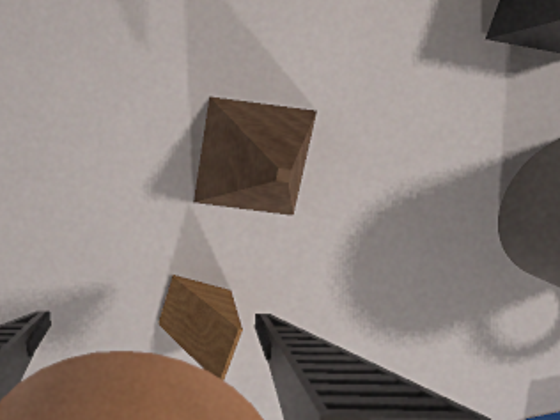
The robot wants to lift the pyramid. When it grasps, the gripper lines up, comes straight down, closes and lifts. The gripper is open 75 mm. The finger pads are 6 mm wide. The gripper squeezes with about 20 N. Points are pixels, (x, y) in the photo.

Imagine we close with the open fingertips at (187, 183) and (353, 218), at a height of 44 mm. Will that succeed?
No.
